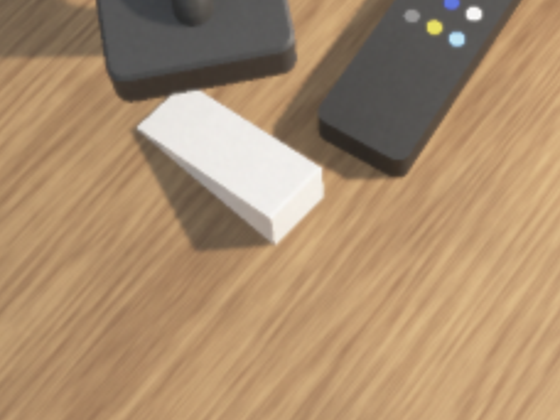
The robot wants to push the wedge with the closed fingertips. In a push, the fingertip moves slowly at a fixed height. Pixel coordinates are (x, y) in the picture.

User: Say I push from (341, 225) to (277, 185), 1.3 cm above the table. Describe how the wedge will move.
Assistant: It slides along with almost no turn.
